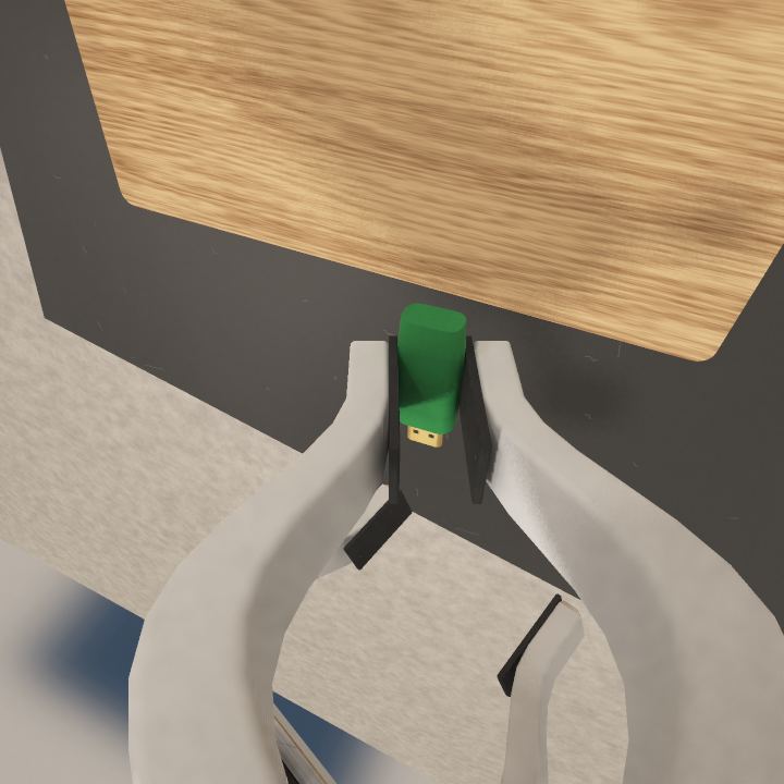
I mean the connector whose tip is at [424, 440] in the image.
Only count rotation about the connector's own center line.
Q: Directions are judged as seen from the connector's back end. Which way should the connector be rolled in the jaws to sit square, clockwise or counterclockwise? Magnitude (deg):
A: Counterclockwise, 22 degrees
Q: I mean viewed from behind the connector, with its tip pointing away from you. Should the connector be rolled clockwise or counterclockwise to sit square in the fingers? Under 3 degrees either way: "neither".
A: Counterclockwise
